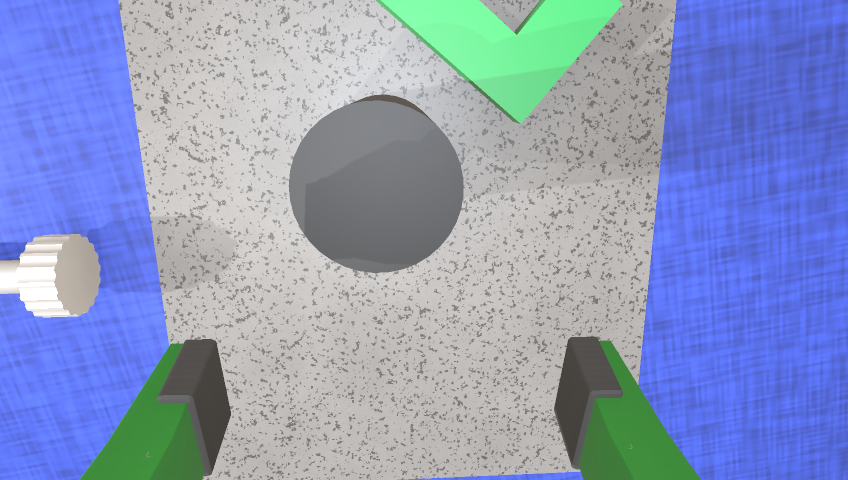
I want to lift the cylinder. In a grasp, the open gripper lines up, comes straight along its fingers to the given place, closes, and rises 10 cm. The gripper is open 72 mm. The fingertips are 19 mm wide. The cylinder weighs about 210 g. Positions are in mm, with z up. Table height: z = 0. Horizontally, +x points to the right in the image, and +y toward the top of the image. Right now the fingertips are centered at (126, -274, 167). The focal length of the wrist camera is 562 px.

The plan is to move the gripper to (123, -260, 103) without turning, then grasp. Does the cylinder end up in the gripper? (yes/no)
no

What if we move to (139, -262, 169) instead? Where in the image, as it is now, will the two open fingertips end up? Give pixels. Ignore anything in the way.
(281, 327) and (628, 325)
